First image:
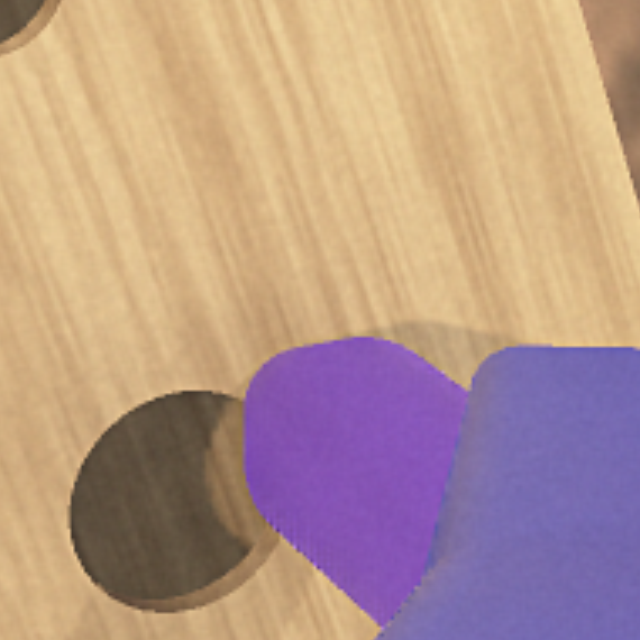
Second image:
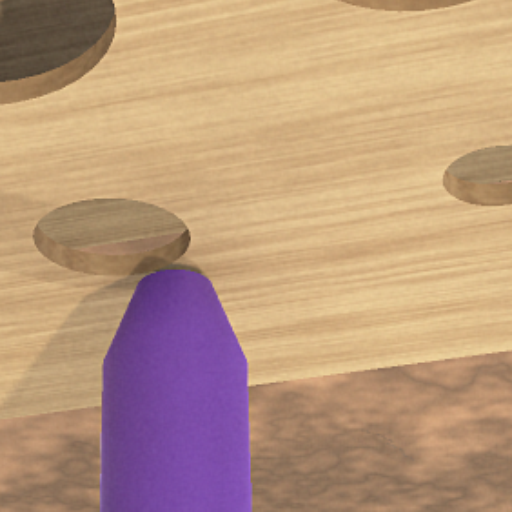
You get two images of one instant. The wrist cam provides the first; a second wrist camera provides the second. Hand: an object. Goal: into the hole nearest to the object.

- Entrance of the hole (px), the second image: [111, 238]
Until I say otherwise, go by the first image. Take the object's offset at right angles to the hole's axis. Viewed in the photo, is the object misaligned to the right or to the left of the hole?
Right
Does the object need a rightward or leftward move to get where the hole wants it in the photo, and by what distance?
Leftward, 6.6 mm
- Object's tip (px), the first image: [298, 402]
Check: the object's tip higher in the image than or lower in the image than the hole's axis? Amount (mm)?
5.1 mm higher
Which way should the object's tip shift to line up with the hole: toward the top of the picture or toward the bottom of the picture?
Down
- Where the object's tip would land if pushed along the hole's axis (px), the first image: [290, 396]
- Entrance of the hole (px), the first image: [182, 502]
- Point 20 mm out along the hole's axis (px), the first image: [322, 638]
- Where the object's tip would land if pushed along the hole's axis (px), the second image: [174, 275]
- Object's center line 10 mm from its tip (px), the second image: [175, 397]
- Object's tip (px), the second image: [174, 287]
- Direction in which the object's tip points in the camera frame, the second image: [0.00, -0.81, 0.59]
